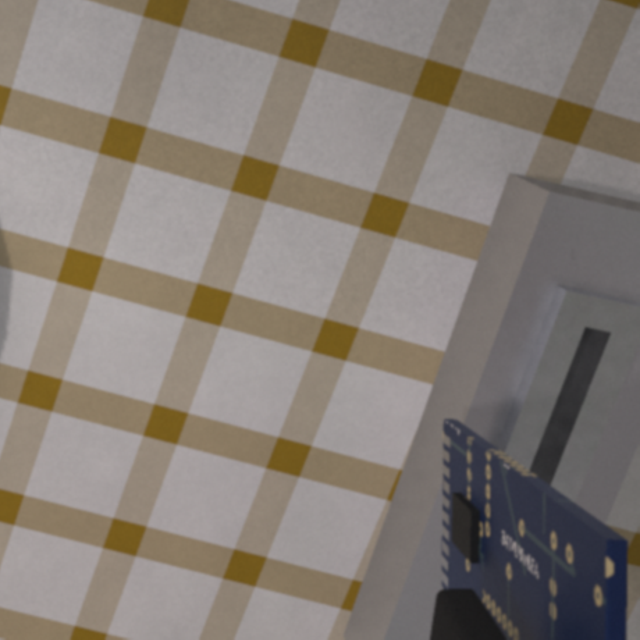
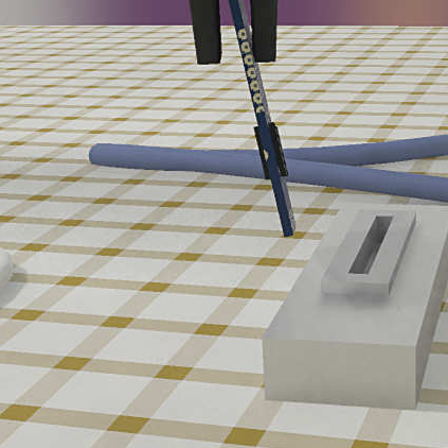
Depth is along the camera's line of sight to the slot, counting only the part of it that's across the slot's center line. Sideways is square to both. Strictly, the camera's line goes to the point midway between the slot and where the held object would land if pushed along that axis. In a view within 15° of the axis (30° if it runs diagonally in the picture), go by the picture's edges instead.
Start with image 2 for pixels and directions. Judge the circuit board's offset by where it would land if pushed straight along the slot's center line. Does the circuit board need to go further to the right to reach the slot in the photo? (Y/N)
Y
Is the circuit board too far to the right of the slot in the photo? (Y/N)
N
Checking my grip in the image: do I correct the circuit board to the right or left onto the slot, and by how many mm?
Right, 15 mm
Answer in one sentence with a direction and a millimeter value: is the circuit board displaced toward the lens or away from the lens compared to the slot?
It is displaced 11 mm toward the lens.
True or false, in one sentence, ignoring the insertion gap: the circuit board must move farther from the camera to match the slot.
True, it must move farther from the camera.
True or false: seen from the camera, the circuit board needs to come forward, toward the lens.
False
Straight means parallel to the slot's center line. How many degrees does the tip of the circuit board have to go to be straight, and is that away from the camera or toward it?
15°, away from the camera
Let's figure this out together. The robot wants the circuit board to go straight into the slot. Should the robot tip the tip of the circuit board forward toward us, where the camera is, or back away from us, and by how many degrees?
Back away from us, 15 degrees.
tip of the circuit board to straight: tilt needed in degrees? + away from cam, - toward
+15°
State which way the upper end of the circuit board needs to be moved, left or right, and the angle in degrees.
Right, 12 degrees
